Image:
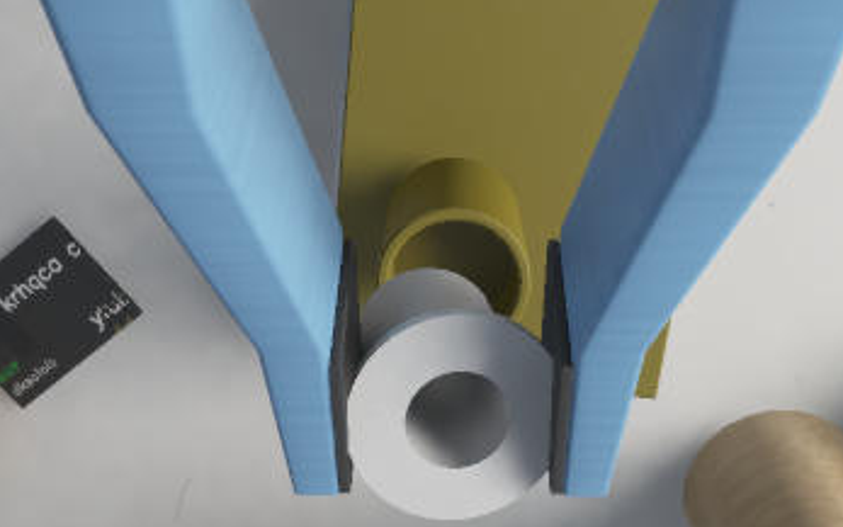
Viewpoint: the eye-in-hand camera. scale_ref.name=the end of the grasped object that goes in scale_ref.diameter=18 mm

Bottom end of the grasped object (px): (425, 335)
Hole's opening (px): (453, 284)
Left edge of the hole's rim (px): (389, 282)
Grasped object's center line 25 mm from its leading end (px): (456, 416)
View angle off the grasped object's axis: 22°
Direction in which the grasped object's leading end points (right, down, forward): [-0.15, -0.38, 0.91]
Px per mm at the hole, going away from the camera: 6.7
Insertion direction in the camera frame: [0.01, -0.38, 0.92]
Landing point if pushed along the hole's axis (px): (428, 287)
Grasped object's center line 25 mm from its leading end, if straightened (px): (421, 417)
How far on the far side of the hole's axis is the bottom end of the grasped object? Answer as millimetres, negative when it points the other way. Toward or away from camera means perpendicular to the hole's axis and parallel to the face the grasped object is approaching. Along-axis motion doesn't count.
0.6
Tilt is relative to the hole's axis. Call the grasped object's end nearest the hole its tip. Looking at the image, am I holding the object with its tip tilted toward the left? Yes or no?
Yes
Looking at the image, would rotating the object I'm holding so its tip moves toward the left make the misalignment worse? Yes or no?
Yes
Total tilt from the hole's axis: 9°
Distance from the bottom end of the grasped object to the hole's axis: 3.6 mm
